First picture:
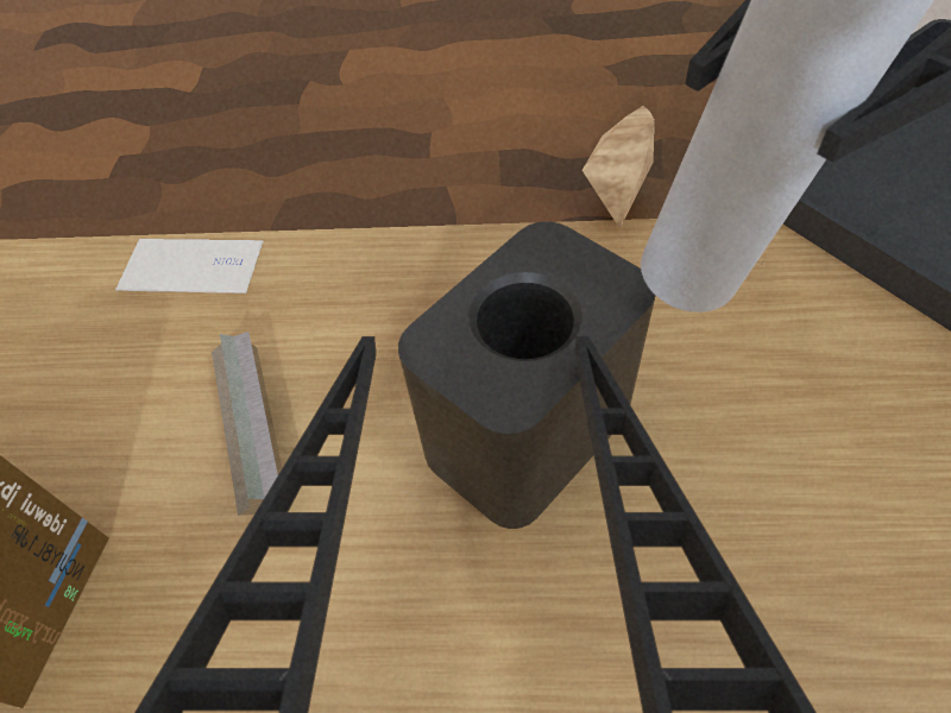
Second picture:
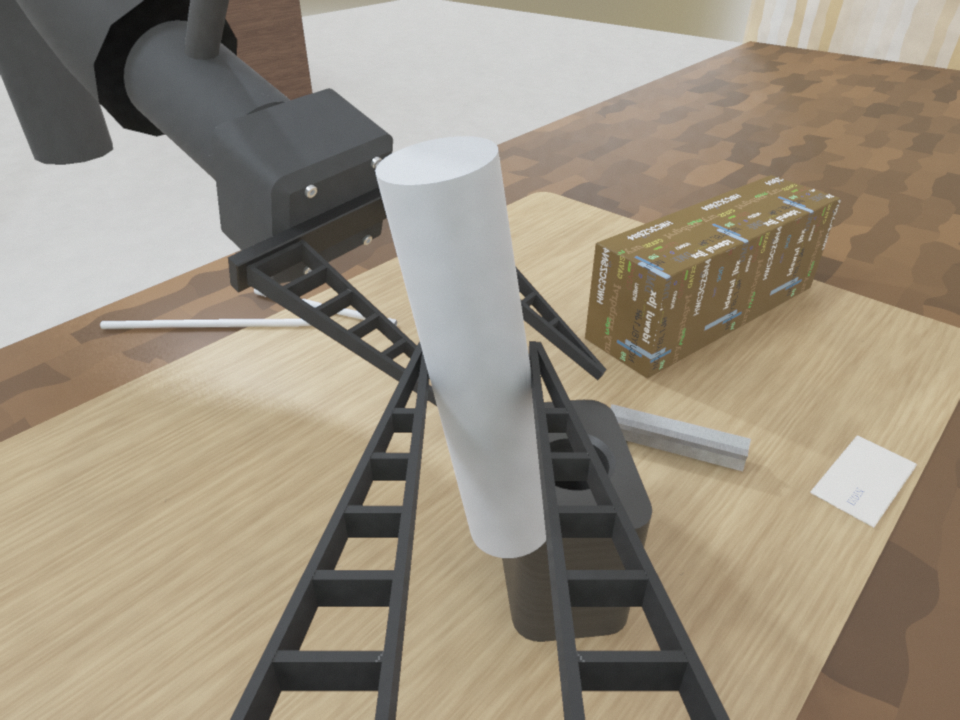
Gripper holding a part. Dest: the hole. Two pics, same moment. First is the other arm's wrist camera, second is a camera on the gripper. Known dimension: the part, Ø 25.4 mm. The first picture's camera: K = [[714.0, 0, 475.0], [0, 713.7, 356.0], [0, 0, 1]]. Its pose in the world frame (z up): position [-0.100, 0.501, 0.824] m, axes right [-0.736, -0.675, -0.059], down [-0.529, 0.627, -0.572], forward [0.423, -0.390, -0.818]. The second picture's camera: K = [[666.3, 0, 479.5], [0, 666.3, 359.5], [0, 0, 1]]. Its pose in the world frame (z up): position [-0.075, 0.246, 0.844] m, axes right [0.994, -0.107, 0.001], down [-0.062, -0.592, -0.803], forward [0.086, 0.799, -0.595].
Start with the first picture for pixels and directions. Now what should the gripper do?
Tilt the part's top 7.5 degrees to the left and 5.5 degrees away from the viewer, pivoting on its leading end. Shift the part 4.0 cm to the left and 1.5 cm toward the viewer. Then guide it straight in.
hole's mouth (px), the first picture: (525, 314)
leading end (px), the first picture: (689, 270)
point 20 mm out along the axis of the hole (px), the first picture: (524, 263)
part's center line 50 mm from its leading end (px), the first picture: (770, 123)
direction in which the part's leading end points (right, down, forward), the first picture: [-0.05, 0.47, 0.88]
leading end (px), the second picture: (511, 523)
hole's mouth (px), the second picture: (573, 459)
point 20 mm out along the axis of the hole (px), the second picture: (578, 417)
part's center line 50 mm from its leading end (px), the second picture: (485, 399)
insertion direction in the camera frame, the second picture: [0.00, 0.80, 0.60]
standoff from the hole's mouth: 0.9 cm
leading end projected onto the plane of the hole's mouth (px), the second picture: (510, 541)
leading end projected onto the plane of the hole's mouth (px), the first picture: (683, 291)
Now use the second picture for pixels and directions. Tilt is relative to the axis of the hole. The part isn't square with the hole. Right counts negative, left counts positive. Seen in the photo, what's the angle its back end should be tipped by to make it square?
-9.2°
